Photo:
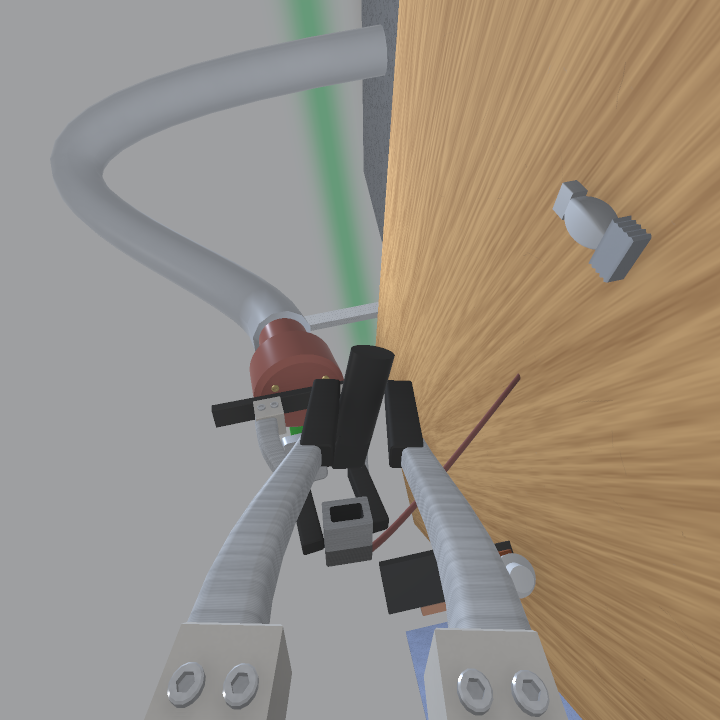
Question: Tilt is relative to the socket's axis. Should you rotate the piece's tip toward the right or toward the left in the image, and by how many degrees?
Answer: Toward the right, 12°
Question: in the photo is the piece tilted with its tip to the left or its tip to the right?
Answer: left
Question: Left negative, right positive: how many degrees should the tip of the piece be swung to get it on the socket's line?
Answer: 12°
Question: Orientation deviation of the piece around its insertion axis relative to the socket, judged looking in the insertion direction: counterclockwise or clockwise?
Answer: counterclockwise
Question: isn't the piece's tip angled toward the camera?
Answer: yes
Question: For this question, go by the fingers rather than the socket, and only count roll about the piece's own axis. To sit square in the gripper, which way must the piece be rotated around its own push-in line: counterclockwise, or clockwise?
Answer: It must be rotated clockwise, by 18 degrees.
